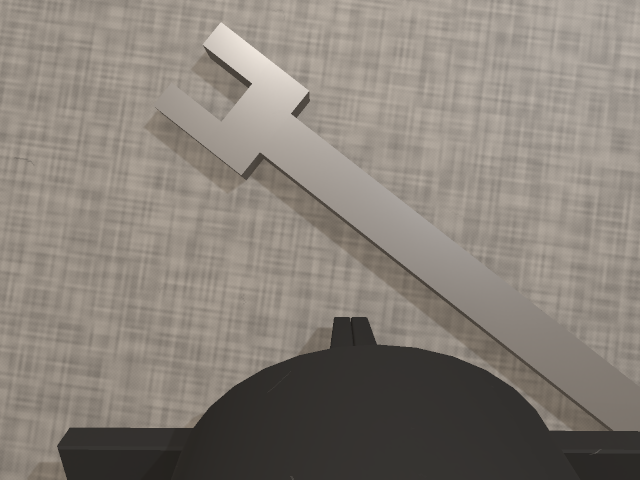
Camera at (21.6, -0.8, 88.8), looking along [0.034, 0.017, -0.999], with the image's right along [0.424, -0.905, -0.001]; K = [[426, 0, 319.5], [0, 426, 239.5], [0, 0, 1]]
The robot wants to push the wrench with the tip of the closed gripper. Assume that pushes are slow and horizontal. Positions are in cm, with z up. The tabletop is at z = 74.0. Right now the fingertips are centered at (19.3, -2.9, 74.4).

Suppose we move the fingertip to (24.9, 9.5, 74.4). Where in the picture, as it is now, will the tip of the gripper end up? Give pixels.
(90, 40)

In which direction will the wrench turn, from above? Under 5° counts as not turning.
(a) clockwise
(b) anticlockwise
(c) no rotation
c

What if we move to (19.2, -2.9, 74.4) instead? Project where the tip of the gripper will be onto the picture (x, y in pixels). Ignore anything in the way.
(347, 348)
